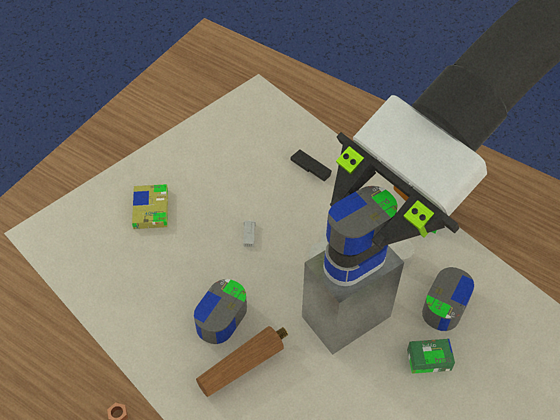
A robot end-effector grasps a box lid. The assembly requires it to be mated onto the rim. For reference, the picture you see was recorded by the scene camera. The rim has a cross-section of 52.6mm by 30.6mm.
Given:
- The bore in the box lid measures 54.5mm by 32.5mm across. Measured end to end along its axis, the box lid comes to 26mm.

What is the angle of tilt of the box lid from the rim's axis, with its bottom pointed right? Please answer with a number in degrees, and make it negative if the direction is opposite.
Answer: 0
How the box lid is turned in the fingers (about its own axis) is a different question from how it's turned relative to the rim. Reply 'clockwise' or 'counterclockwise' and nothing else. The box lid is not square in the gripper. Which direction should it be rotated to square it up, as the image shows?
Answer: counterclockwise
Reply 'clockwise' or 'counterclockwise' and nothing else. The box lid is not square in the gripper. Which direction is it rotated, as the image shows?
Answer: clockwise
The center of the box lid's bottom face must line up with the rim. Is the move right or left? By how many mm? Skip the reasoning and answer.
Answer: Left, 0.4 mm
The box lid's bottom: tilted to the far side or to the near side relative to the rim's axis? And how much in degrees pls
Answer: 0°
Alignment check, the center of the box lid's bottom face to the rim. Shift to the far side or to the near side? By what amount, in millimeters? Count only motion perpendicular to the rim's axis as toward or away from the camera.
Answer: Far side, 1.8 mm
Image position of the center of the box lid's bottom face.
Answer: x=359, y=229
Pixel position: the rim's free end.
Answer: x=358, y=234
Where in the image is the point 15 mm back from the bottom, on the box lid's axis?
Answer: x=361, y=218
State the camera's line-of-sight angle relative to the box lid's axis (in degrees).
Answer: 36°
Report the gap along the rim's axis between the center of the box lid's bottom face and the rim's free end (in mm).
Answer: 10.2 mm
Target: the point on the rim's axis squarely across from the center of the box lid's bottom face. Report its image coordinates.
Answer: x=359, y=227
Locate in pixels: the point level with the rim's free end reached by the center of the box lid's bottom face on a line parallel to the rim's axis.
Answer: x=358, y=236
